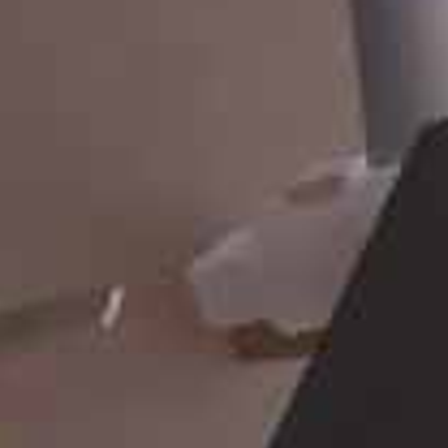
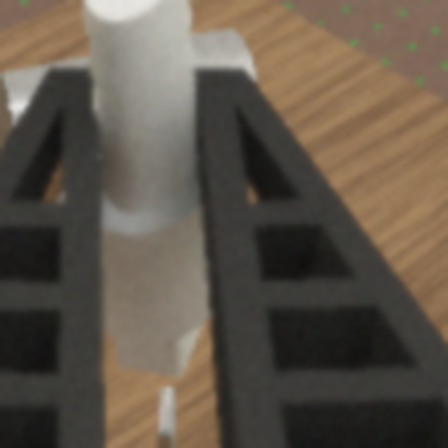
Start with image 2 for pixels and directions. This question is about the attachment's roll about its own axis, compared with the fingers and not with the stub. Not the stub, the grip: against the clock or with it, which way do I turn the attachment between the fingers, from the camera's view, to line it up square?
against

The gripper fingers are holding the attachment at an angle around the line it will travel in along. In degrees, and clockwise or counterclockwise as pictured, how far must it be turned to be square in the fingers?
19 degrees, counterclockwise

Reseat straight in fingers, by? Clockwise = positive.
-19°

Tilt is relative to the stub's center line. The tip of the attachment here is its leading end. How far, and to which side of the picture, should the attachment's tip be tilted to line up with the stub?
4° to the left

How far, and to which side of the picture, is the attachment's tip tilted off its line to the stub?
4° to the right

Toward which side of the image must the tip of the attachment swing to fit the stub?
Left

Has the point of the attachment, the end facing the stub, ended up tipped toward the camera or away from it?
Away from it

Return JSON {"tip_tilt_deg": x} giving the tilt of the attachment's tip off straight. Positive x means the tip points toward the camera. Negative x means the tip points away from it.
{"tip_tilt_deg": -7}

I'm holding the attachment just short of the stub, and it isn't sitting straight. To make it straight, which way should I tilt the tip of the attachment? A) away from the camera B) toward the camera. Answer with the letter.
B

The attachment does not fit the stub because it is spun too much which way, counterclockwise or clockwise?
clockwise

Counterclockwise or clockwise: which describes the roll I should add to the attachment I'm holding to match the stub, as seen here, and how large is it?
Counterclockwise, 14°.

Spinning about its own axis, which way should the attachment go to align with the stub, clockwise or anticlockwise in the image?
It should go anticlockwise.
